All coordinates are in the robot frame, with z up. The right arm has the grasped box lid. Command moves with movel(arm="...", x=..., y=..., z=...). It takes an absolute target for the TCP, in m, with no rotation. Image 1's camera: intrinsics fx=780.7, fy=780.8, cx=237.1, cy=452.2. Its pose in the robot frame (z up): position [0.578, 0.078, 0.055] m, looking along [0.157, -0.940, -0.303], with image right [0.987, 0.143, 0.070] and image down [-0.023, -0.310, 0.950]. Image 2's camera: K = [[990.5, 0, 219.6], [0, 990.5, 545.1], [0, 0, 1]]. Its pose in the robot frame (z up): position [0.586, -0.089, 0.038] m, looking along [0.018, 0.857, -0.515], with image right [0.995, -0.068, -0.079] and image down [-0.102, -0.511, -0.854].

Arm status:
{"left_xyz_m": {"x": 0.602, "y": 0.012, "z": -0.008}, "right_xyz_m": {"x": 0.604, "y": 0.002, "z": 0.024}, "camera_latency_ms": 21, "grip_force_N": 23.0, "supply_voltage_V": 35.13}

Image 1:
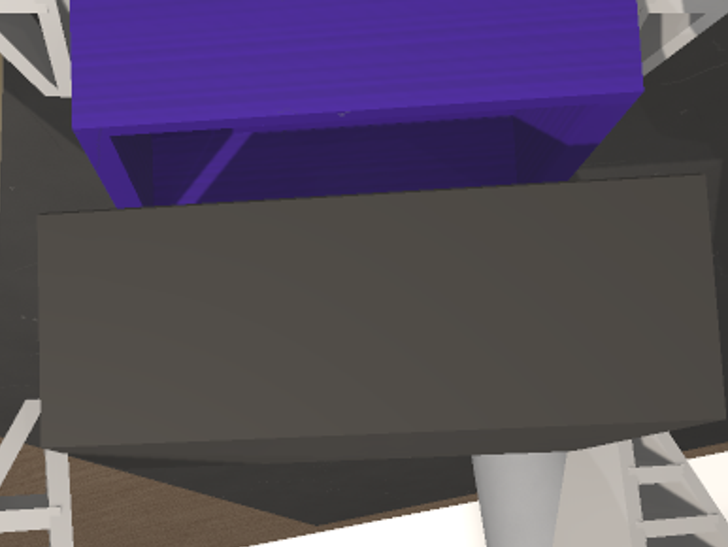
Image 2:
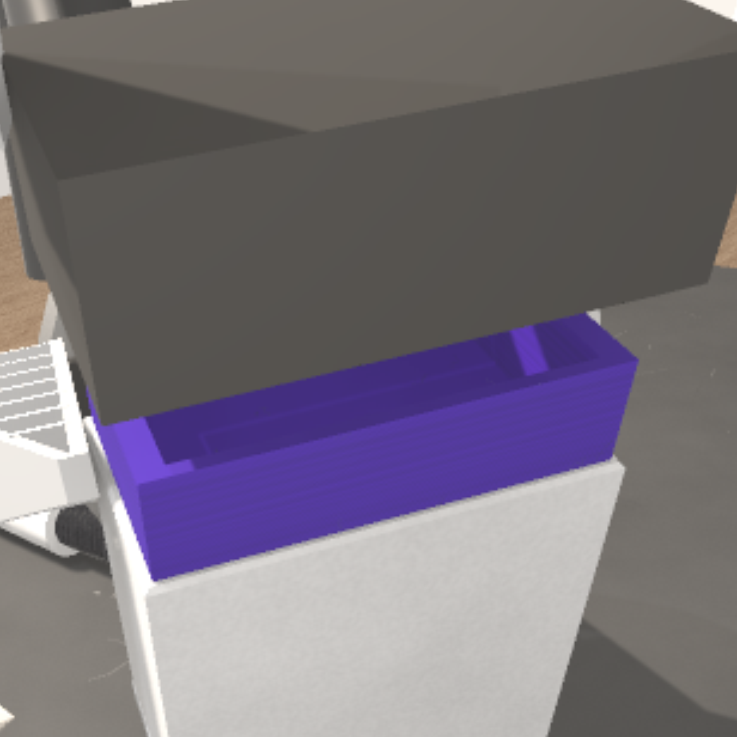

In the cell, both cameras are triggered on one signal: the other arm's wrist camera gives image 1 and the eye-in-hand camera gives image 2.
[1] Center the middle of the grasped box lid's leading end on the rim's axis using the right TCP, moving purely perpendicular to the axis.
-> movel(arm="right", x=0.604, y=0.002, z=0.024)

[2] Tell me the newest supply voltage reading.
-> 35.13 V
